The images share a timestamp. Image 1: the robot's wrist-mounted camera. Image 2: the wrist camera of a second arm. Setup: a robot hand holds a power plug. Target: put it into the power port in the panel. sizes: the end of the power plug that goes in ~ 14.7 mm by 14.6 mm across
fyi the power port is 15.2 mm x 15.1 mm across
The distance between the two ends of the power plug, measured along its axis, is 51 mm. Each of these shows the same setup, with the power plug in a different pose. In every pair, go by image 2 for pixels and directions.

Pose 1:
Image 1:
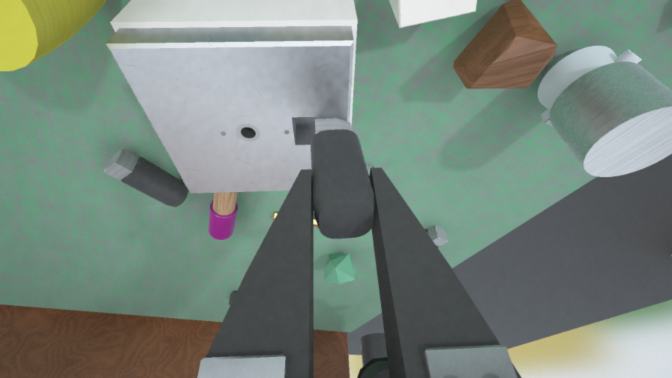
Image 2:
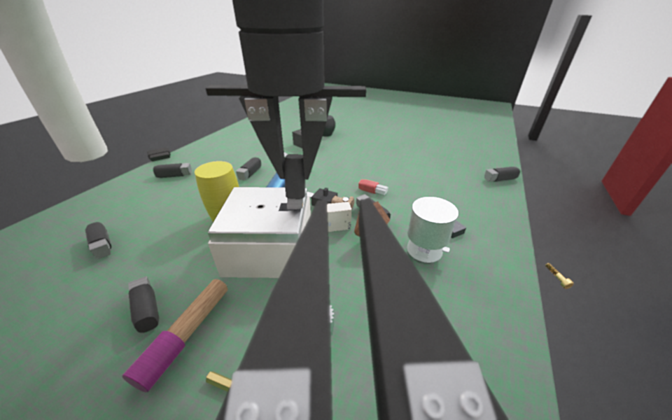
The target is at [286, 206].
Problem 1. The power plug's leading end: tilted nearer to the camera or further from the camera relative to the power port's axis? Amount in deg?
nearer, 9 degrees

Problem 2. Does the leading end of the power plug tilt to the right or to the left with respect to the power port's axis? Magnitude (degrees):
left, 5 degrees

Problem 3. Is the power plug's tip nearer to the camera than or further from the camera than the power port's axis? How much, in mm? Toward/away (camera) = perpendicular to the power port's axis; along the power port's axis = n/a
nearer, 2.2 mm

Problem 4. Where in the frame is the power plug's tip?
[295, 206]

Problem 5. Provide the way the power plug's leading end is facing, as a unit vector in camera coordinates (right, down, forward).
[-0.05, 0.88, 0.46]

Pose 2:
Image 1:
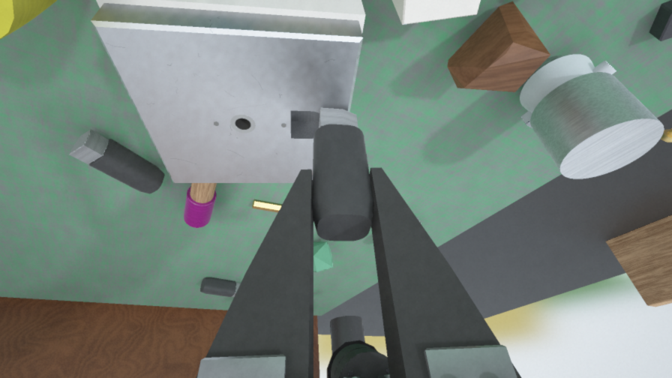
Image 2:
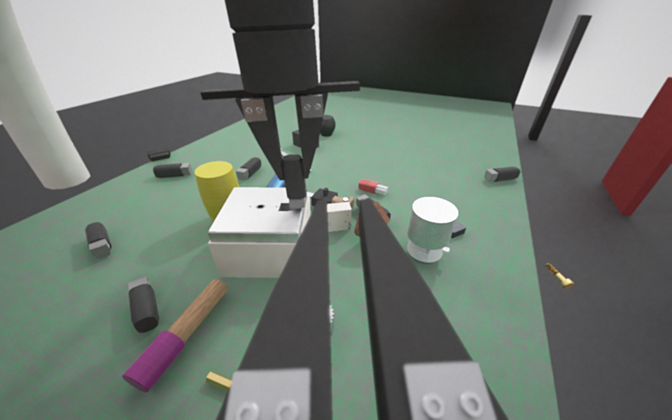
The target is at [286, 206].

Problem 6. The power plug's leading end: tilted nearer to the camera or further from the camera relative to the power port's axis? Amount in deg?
nearer, 4 degrees

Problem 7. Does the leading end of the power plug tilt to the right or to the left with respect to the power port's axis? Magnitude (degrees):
right, 2 degrees

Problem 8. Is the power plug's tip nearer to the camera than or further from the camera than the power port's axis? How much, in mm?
further, 0.1 mm

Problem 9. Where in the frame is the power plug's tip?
[298, 205]

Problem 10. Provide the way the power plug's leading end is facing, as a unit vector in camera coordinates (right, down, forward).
[0.04, 0.83, 0.56]

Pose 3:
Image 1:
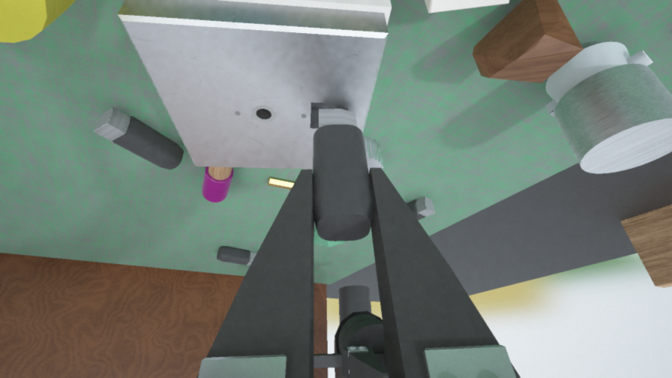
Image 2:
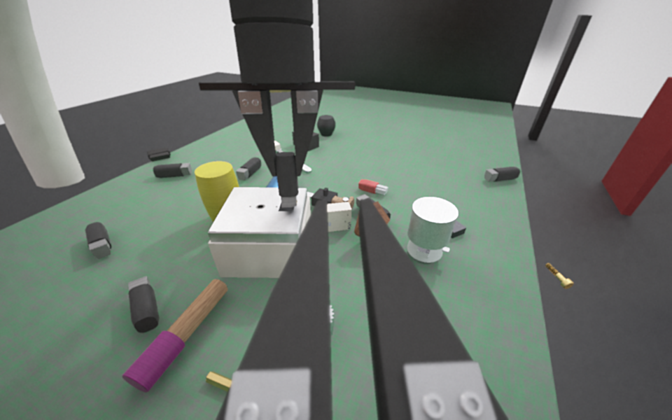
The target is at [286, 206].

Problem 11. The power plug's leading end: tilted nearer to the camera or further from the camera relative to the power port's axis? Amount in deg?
nearer, 9 degrees

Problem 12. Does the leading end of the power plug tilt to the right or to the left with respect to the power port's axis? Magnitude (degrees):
left, 2 degrees

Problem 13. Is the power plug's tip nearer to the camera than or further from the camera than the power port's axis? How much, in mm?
nearer, 0.8 mm

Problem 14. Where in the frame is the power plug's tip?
[289, 204]

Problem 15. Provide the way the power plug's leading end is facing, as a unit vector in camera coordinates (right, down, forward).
[0.00, 0.88, 0.47]

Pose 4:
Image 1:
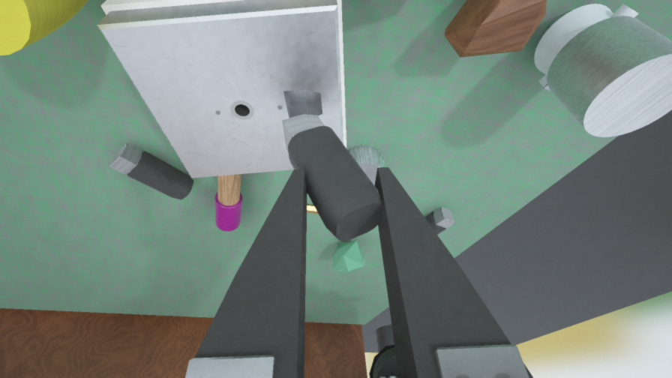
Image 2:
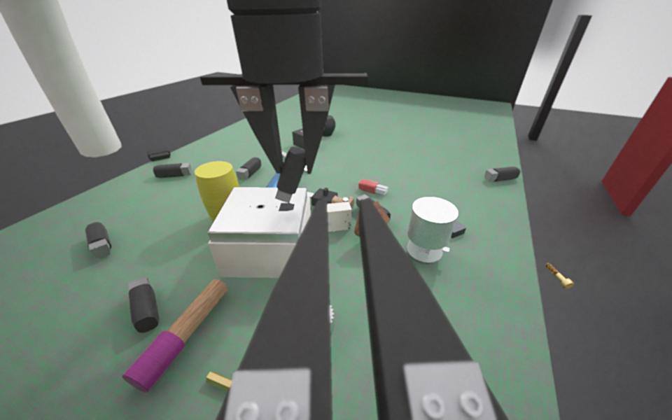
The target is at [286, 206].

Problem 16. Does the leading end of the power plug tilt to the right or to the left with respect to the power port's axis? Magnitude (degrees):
left, 21 degrees

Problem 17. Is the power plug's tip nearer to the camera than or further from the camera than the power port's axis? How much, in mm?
nearer, 2.1 mm

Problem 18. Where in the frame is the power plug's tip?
[283, 197]

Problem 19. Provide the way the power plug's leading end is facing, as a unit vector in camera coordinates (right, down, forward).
[-0.38, 0.74, 0.55]
